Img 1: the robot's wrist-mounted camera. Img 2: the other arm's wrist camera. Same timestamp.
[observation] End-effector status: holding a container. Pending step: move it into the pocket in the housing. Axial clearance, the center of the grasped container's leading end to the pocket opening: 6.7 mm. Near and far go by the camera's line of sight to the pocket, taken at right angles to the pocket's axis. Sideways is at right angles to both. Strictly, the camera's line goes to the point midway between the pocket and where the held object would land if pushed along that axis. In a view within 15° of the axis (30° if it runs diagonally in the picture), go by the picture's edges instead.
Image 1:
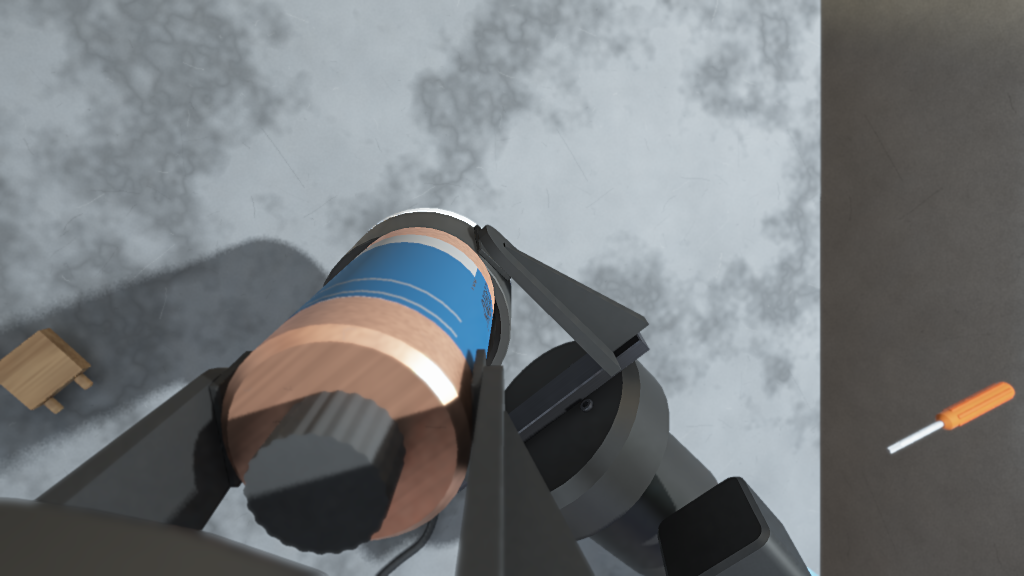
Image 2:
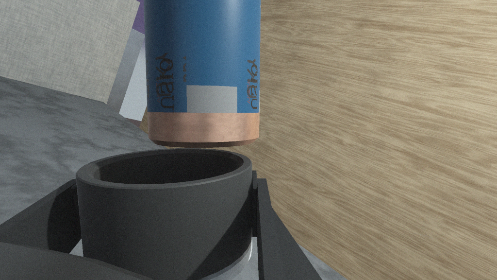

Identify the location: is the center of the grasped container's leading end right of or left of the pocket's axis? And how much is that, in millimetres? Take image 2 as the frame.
right, 12.9 mm

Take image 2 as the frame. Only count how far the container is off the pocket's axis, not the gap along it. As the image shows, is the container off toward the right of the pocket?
Yes

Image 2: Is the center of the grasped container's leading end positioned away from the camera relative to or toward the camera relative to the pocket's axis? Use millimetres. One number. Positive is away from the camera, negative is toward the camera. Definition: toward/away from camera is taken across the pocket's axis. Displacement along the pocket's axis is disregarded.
3.7

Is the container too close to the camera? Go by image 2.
No.

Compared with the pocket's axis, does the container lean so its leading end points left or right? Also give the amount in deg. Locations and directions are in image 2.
left, 1°

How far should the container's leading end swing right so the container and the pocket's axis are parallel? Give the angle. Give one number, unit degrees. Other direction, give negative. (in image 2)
1

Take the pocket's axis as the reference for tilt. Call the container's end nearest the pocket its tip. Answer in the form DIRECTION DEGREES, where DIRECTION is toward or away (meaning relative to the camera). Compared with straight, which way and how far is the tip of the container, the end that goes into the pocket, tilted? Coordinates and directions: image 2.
toward 2

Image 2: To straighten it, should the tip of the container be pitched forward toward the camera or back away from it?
The tip should be pitched back away from the camera.
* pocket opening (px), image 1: (414,326)
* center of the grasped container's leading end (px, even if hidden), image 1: (423,296)
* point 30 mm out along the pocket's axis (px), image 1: (394,374)
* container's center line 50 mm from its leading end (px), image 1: (379,377)
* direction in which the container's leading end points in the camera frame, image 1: [0.03, -0.31, 0.95]
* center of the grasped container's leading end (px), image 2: (205,141)
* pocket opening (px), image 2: (171,162)
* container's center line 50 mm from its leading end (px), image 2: (204,5)
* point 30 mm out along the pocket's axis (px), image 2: (167,78)
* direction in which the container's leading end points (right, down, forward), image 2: [-0.01, 0.99, 0.11]
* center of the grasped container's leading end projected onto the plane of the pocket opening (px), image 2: (205,158)
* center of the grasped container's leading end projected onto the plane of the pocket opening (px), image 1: (426,288)
